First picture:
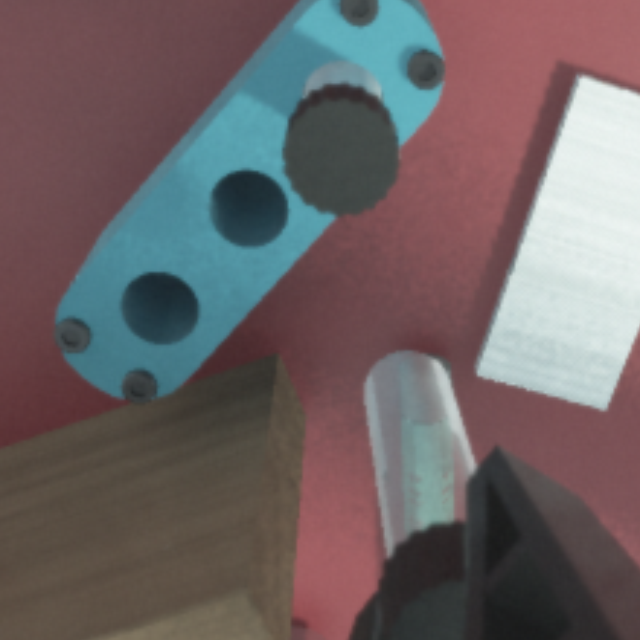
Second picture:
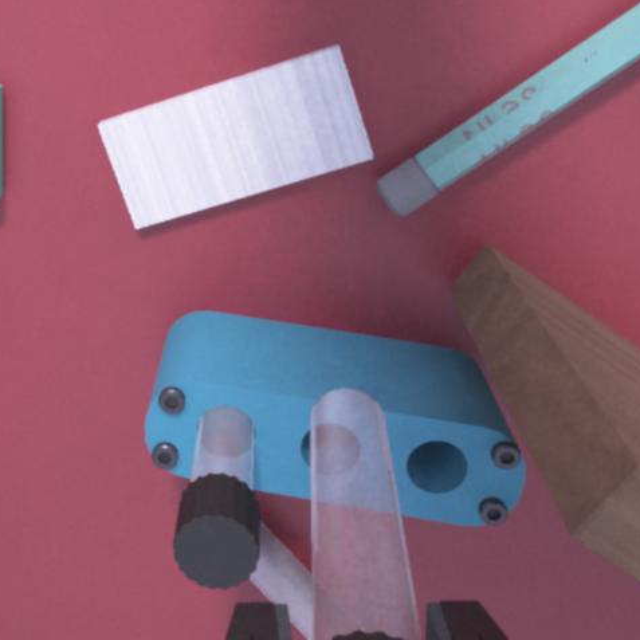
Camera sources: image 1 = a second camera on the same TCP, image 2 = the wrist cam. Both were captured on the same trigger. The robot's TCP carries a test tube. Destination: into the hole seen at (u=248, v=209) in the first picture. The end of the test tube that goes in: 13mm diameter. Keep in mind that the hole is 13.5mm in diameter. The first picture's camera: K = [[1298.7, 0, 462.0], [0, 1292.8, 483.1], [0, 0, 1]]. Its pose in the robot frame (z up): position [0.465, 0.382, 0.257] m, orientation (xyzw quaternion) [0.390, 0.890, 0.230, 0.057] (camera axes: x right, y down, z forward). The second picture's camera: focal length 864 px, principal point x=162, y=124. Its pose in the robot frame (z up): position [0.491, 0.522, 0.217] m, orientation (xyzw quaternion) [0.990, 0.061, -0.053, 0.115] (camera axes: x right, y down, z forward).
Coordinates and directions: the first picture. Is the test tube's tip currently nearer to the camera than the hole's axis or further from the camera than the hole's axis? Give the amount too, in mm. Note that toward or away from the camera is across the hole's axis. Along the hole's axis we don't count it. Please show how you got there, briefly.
The first picture: tip at x=406, y=388, hole at x=248, y=209
The second picture: tip at x=347, y=419, hole at x=330, y=449
Let g be the gap along the axis, d the offset away from the first picture's camera, and s the offset to the right in the first picture
s ≈ 26.7 mm
In the first picture it looks 19.1 mm out along the axis: 0.27 g + 0.94 d - 0.21 s = 19.1
In the second picture it looks -4.9 mm out along the axis: 0.55 g - 0.33 d - 0.77 s = -4.9
Solving: g = 37.7 mm, d = 15.4 mm
Answer: 15.4 mm further
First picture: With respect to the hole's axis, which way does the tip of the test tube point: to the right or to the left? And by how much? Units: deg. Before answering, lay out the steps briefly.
Tip at x=406, y=388
50 mm back along its center line: x=442, y=546
If it were straight, that would be at x=423, y=554
The difference has a component of 18.0 px to the right
At about 8.52 px/mm, that's 18.0 / 8.52 = 2.1 mm
Its tail end leans asin(2.1 / 50) = 2° that way, so its tip points to the left
Answer: 2° left
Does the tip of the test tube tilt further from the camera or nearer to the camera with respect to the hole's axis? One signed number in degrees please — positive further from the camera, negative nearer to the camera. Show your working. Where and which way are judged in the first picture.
If it were straight, the test tube would be seen about 23° from end-on
It's seen about 22° from end-on
Its tail end leans 23 - 22 = 1° nearer to the camera, so its tip points further from the camera
Answer: 1
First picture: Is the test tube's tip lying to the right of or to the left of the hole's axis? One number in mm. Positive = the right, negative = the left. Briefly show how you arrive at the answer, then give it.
Tip at x=406, y=388, hole at x=248, y=209
Gap along the axis ≈ 37.7 mm
Pushed straight in, it lands at x=398, y=306
Its miss has a component of 155.0 px to the right
Scale that way ≈ 5.81 px/mm
Offset = 155.0 / 5.81 = 26.7 mm
Answer: 26.7
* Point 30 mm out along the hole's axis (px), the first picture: x=234, y=262
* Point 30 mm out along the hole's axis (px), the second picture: x=340, y=539
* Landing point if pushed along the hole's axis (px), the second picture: x=332, y=325
